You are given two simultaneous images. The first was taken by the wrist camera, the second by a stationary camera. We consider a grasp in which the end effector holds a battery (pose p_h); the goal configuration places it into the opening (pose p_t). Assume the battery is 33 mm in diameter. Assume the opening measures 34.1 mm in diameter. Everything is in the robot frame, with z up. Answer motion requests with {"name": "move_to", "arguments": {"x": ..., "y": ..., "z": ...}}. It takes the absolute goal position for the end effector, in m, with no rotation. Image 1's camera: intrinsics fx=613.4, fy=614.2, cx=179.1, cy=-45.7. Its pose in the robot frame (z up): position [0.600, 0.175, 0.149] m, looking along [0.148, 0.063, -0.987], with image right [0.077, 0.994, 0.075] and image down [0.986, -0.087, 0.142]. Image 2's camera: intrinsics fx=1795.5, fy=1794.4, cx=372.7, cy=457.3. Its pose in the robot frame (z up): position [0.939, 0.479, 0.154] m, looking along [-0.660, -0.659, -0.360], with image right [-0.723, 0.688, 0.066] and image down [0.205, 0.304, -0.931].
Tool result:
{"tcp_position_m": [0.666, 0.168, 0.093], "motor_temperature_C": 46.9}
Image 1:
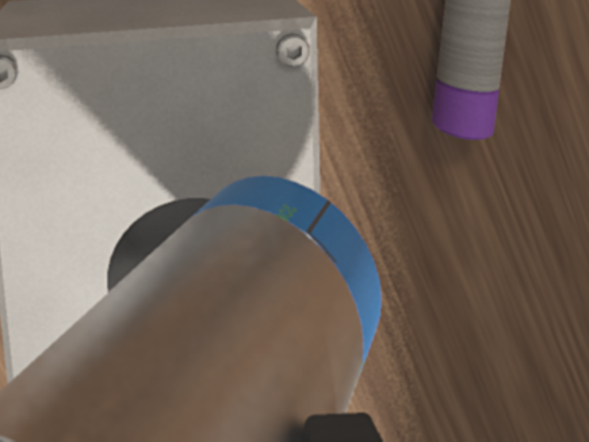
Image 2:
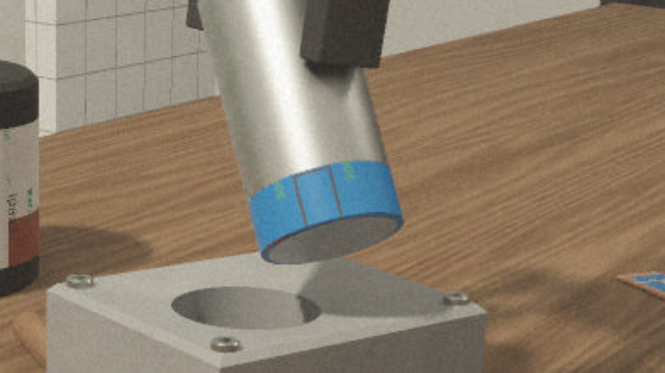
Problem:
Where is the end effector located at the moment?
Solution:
[0.666, 0.168, 0.093]

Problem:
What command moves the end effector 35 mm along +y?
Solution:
{"name": "move_to", "arguments": {"x": 0.666, "y": 0.203, "z": 0.093}}
